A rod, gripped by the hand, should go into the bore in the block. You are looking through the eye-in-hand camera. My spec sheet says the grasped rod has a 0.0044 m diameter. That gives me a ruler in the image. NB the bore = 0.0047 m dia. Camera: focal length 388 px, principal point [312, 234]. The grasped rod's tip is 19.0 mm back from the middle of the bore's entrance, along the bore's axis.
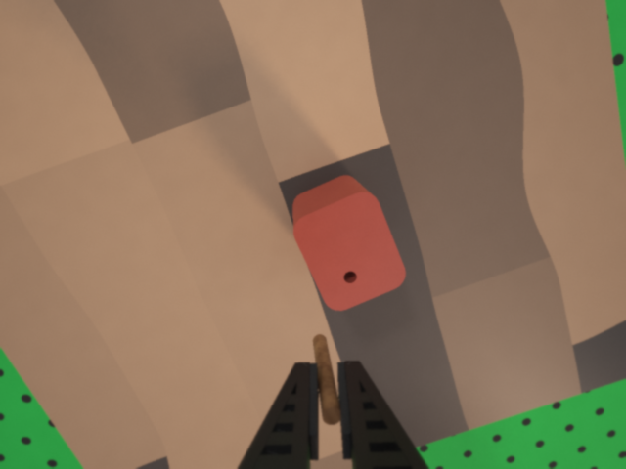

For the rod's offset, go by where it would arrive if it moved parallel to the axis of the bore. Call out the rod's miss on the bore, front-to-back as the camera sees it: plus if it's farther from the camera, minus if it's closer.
+10.4 mm

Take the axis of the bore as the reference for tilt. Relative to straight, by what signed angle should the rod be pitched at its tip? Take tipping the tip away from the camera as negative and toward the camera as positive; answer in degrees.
+5°

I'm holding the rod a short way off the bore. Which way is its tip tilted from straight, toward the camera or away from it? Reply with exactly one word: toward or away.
away

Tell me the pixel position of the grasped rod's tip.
[319, 340]

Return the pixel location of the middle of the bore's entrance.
[350, 277]

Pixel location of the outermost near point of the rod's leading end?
[318, 334]

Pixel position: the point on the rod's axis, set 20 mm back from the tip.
[325, 374]

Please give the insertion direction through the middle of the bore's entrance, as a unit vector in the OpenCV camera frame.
[-0.05, -0.28, 0.96]

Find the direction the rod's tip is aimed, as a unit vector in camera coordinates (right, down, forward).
[-0.06, -0.18, 0.98]

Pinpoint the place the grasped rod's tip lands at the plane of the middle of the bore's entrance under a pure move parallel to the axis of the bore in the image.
[316, 312]

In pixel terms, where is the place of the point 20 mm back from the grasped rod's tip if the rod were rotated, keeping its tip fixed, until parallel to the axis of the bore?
[324, 381]

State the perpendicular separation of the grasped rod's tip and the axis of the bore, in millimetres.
18.2 mm
